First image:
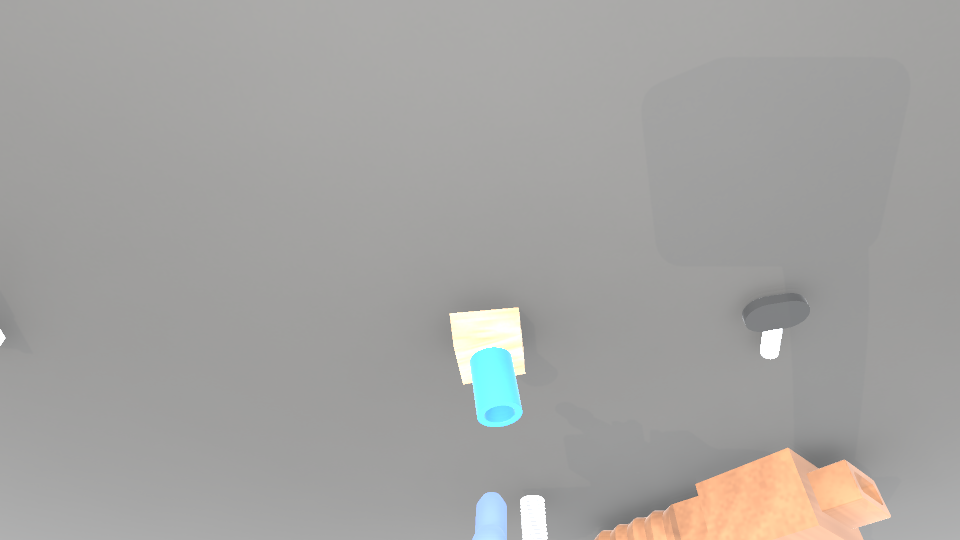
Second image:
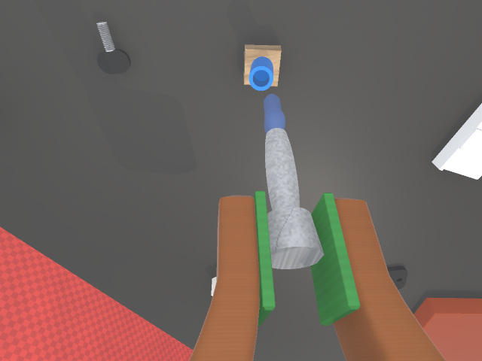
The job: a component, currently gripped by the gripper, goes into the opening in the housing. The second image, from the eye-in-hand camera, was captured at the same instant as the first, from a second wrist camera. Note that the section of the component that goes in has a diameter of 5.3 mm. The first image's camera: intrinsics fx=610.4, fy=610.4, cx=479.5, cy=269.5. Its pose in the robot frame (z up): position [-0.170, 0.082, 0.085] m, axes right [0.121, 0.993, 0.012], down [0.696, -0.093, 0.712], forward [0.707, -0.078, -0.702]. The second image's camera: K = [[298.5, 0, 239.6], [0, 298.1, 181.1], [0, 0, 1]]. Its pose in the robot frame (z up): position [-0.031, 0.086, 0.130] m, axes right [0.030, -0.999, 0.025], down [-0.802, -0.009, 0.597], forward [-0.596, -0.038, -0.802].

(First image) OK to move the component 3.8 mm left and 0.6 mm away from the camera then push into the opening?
No. That move goes the wrong way. Tilt the component's rear end 7° right and 18° away from the camera, pivoting on its tip. Shift the component 3.8 mm right and 0.6 mm away from the camera. Then slide it straight in.
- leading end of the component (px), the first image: (491, 499)
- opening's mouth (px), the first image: (499, 414)
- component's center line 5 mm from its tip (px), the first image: (491, 522)
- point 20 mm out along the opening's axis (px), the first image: (516, 515)
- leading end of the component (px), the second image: (271, 98)
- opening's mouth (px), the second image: (261, 78)
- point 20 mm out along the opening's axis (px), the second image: (259, 99)
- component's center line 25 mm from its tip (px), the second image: (279, 158)
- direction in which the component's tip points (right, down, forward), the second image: [-0.03, -0.82, 0.58]
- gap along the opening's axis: 16.7 mm
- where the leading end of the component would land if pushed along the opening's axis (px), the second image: (271, 81)
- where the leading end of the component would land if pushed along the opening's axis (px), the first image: (480, 416)

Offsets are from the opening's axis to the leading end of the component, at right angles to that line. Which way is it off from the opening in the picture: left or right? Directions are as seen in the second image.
Right

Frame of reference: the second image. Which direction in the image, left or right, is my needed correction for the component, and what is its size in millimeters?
Left, 3.8 mm
